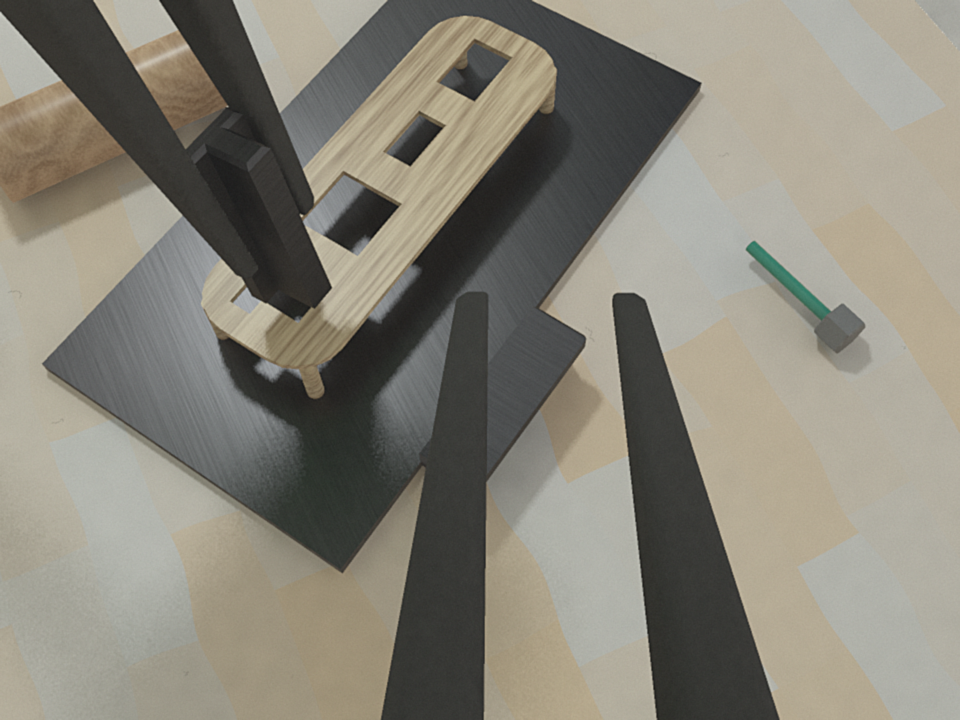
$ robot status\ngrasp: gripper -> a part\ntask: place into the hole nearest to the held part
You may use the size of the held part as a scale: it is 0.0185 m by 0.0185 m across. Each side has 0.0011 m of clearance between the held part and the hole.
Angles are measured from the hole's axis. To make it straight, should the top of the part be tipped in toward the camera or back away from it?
It should be tipped 8 degrees in toward the camera.
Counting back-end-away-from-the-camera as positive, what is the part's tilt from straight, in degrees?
8 degrees
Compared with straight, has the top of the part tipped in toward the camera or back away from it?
It has tipped 8 degrees back away from the camera.
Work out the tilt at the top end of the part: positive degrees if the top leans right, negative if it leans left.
-5°
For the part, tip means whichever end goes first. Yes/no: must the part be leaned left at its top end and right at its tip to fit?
no
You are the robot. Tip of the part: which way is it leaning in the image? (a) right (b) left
a
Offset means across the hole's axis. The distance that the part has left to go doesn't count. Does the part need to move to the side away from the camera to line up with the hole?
Yes
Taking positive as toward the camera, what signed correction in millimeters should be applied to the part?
-6.6 mm
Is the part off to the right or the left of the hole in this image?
The right
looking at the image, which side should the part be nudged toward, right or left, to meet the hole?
left
